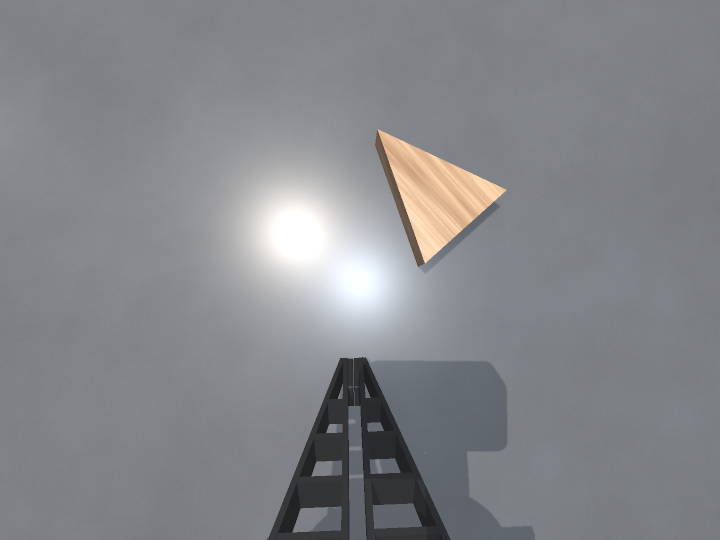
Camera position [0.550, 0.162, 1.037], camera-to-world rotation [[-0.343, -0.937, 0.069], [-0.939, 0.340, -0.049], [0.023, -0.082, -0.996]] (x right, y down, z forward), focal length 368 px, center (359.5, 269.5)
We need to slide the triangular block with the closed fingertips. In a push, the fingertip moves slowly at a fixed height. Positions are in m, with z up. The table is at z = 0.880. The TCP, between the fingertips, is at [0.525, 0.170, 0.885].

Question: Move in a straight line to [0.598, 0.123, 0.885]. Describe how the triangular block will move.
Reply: It slides, and turns clockwise by about 15° (seen from above).

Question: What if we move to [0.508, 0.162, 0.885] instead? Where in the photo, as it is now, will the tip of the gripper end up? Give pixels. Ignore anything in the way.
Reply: [386, 400]
